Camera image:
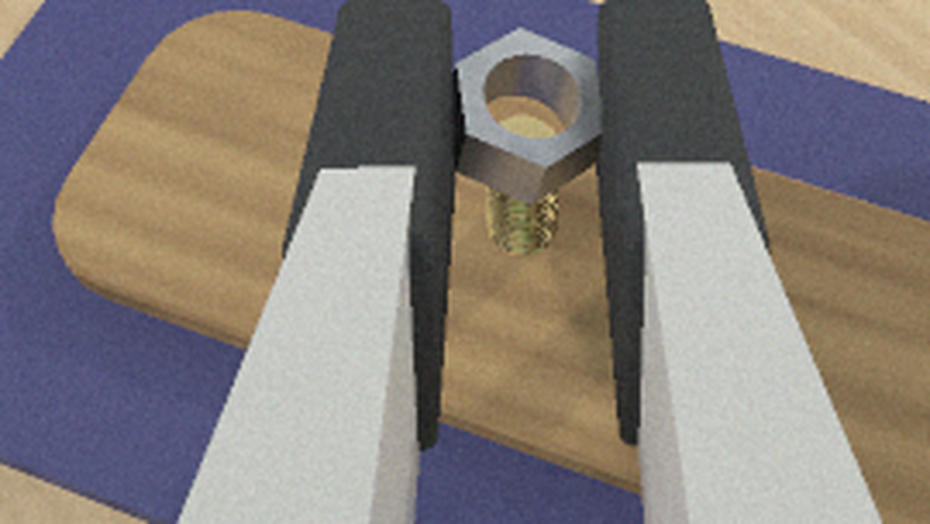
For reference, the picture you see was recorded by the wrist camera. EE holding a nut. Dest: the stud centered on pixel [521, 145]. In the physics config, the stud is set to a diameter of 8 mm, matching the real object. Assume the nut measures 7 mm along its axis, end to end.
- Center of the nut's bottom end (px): [519, 136]
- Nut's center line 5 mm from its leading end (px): [528, 106]
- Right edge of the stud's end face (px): [558, 144]
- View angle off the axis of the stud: 32°
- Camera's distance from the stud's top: 15.5 cm
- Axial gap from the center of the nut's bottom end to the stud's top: 16 mm
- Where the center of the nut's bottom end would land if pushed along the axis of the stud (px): [520, 221]

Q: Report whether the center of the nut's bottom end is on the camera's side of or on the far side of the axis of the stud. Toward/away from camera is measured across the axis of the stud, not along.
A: Camera's side

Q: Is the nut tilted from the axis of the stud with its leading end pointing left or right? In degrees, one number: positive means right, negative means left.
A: -11

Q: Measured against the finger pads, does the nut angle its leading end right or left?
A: Left
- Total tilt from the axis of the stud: 11°
